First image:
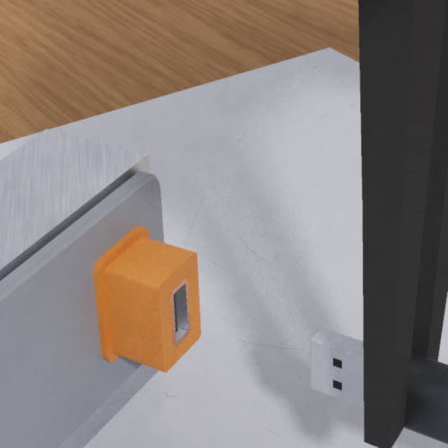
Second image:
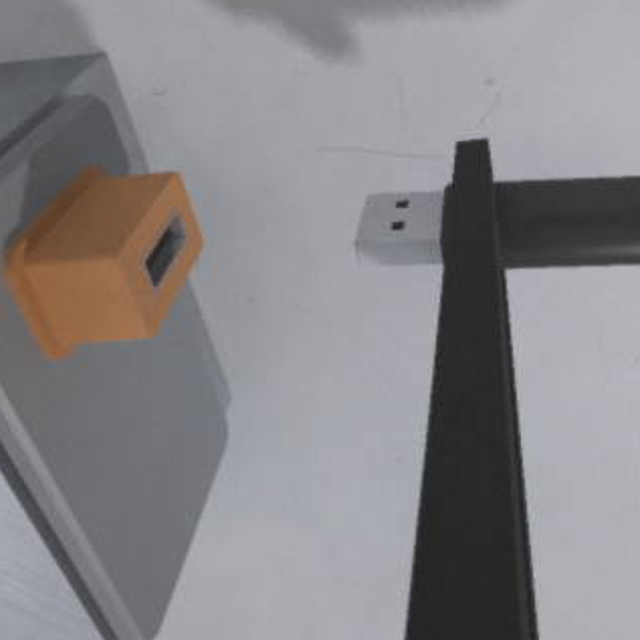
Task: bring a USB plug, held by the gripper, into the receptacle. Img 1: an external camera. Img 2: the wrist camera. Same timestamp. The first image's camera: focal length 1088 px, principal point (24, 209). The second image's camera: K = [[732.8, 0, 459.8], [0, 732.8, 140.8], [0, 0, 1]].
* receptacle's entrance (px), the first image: (180, 312)
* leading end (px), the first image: (315, 357)
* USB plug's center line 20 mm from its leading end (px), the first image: (417, 393)
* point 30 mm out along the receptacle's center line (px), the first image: (316, 358)
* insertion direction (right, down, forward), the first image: [-0.78, -0.23, 0.59]
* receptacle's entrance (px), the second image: (165, 249)
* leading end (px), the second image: (362, 228)
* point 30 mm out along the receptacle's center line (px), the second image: (366, 234)
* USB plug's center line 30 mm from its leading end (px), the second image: (571, 221)
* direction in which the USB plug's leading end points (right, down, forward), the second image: [-1.00, 0.04, 0.07]
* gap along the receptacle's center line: 29.6 mm
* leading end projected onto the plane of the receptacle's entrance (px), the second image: (165, 244)
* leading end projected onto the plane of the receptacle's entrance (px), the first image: (182, 312)

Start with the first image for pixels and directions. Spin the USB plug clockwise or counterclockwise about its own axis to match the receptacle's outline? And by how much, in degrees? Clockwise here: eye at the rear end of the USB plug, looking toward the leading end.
clockwise, 1 degree

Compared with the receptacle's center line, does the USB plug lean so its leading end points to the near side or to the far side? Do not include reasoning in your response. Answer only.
far side

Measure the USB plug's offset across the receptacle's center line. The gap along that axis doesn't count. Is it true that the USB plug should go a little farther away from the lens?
No

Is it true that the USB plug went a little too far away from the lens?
Yes

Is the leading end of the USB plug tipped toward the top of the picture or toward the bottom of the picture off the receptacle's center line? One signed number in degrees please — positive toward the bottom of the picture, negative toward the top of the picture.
-1
